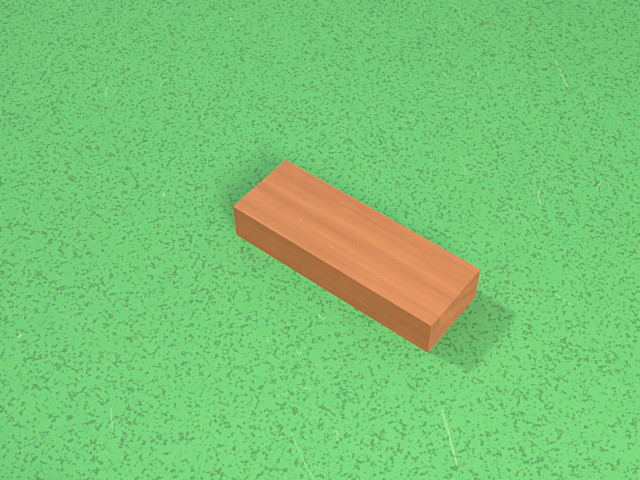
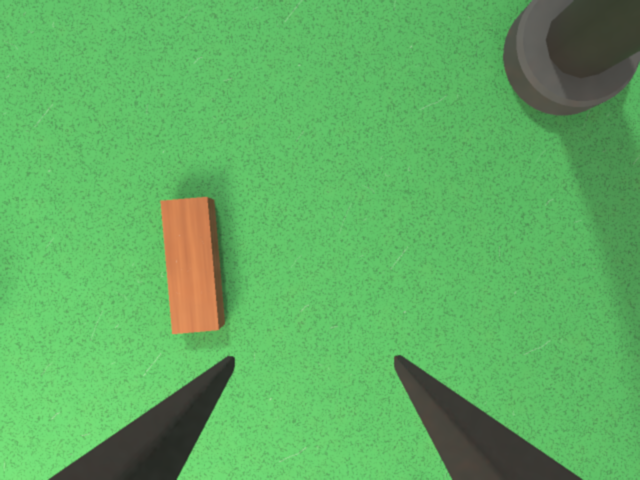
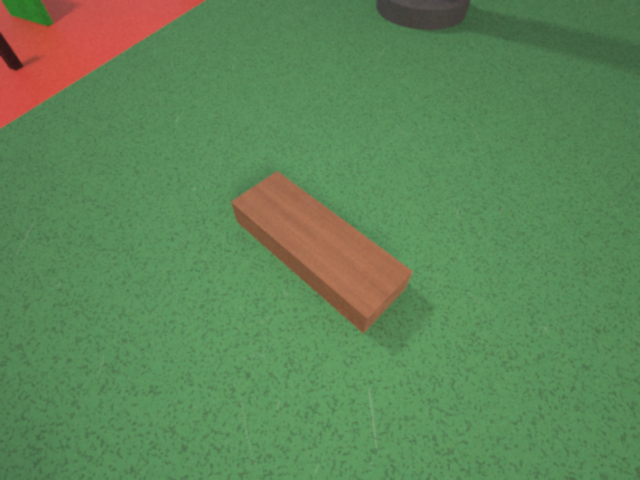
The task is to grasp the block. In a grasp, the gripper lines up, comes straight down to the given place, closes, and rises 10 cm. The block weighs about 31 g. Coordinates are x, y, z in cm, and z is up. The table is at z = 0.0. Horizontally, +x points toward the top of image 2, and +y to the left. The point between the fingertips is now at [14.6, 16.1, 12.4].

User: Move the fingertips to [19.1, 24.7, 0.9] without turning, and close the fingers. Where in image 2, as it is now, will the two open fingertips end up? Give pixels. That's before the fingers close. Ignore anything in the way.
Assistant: [150, 243] and [237, 243]

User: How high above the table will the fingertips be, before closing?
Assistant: 0.9 cm

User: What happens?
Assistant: It's held firmly, and lifts cleanly.
